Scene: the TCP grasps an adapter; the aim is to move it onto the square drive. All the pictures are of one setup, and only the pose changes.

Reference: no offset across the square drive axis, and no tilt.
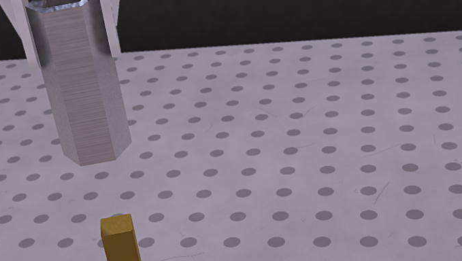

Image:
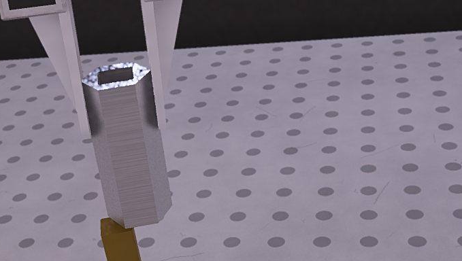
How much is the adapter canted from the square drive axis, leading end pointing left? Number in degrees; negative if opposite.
1.6
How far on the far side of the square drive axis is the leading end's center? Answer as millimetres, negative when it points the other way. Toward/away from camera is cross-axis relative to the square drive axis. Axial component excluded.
1.1
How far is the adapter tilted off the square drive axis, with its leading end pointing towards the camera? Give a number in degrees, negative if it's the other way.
1.3
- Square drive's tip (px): [116, 224]
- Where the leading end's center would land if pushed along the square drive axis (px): [141, 216]

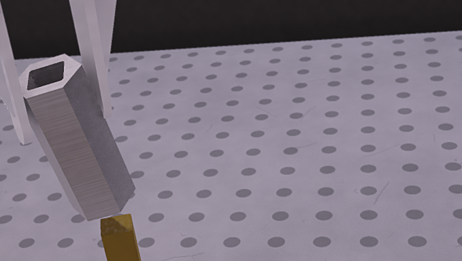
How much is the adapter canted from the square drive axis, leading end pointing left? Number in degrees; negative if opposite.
-9.2
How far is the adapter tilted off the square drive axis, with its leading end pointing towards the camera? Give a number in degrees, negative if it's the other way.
-6.8
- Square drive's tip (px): [116, 224]
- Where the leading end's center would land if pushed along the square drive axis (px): [111, 225]

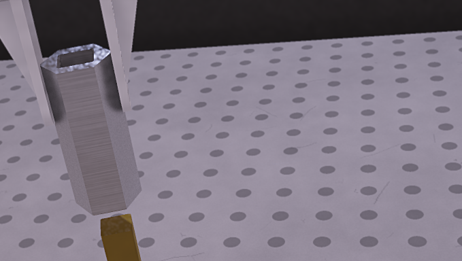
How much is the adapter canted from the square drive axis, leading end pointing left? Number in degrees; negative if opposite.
-0.1
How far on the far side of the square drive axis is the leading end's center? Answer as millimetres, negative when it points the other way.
-0.1
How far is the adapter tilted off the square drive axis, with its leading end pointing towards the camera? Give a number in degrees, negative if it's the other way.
0.3
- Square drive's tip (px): [116, 224]
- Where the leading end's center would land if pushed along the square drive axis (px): [115, 225]

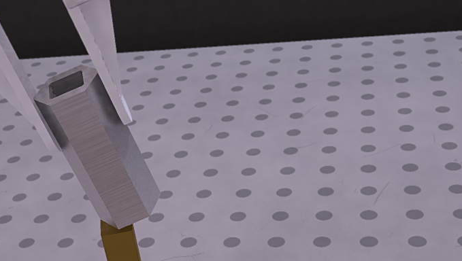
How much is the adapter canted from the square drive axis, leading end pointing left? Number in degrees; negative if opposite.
-12.8
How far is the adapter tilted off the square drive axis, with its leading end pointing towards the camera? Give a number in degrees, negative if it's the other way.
-1.8
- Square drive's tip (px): [116, 224]
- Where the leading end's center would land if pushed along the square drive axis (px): [134, 221]

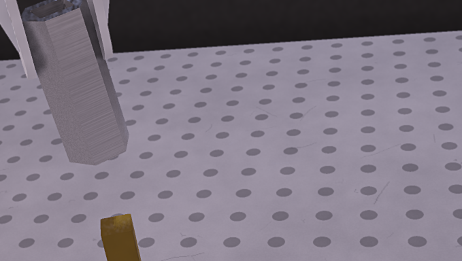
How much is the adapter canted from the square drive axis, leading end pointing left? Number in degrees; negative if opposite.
-4.9
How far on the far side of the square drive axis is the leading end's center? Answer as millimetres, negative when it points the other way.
7.2
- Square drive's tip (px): [116, 224]
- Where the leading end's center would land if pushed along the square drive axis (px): [115, 211]

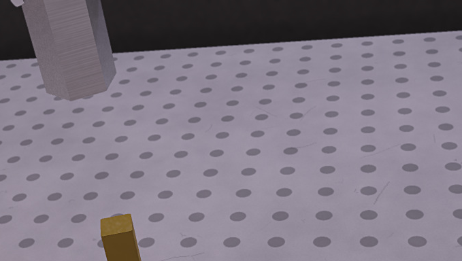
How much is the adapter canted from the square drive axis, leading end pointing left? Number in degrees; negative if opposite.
-0.8
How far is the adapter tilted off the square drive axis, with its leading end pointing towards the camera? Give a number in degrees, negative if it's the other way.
-3.6
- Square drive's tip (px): [116, 224]
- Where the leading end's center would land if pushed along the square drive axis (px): [115, 224]

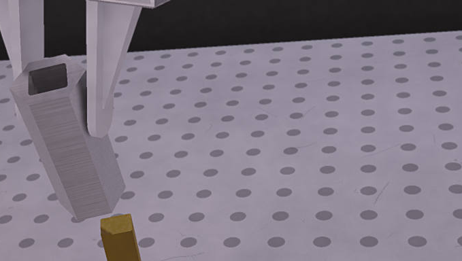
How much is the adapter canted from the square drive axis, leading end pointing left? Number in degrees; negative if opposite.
-4.8
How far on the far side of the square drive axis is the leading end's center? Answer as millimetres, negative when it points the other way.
-1.8
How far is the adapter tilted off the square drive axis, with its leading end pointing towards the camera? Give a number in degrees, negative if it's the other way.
-14.9
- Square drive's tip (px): [116, 224]
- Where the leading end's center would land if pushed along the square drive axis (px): [102, 231]
